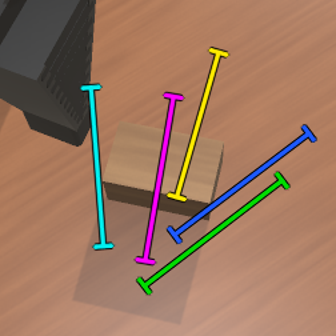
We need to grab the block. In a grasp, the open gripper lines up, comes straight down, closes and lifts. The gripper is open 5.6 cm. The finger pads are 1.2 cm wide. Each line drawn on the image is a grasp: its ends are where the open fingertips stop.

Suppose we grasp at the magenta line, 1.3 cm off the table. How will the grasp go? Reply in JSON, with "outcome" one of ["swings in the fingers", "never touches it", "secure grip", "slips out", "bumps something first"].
{"outcome": "secure grip"}
